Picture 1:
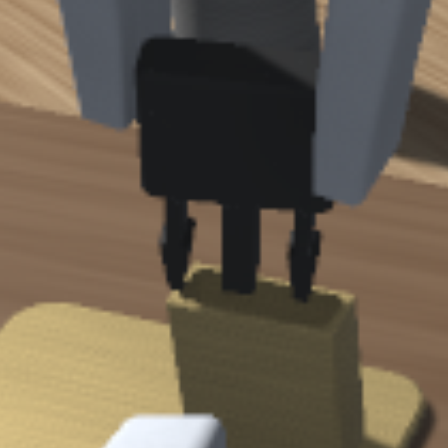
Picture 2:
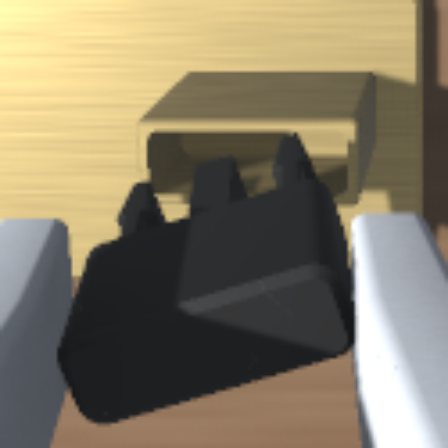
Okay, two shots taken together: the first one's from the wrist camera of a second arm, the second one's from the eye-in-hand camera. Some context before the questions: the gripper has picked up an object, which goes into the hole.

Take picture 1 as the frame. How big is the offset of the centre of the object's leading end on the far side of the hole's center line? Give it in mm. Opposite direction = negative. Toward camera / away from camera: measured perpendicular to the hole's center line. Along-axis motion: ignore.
-0.3
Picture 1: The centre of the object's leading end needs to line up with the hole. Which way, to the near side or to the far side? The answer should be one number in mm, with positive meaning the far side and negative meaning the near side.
+0.3
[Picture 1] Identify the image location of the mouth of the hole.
[260, 297]
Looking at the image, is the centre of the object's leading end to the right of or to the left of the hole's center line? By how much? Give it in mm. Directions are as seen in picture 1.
Left, 2.6 mm
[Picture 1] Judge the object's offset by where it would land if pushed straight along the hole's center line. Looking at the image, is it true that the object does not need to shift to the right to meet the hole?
No
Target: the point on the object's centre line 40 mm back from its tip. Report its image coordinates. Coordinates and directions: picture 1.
[239, 76]
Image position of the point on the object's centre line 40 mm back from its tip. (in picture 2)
[207, 339]
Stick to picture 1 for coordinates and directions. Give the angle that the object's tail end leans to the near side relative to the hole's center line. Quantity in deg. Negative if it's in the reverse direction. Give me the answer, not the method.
+8
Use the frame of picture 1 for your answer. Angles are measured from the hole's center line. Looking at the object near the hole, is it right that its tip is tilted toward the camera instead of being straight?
No
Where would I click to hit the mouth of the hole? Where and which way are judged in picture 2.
[246, 163]
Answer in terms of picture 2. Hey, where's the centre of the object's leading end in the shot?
[223, 184]
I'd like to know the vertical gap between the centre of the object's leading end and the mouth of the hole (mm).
4.1 mm
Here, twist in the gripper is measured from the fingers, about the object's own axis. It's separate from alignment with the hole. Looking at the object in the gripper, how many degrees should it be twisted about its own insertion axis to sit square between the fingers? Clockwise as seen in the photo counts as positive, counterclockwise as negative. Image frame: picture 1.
18°
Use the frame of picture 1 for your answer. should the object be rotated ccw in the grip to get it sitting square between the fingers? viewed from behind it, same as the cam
no
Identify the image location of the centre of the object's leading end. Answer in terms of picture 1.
[241, 279]
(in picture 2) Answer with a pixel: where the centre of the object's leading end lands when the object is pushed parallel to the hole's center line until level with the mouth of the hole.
[229, 175]
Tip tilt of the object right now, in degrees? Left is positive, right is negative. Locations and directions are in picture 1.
+4°
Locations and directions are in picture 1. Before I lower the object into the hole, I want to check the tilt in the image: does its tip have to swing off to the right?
Yes
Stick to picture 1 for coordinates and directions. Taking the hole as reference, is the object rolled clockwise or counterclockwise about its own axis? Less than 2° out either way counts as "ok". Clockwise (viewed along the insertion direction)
Counterclockwise
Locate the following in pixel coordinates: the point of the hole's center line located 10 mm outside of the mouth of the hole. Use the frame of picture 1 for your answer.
[255, 245]
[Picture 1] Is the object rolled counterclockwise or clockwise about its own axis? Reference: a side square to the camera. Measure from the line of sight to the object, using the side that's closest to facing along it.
Clockwise
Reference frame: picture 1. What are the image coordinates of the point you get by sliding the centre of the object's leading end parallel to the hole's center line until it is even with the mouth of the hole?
[243, 300]
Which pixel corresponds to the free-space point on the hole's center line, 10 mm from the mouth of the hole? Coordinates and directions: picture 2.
[232, 186]
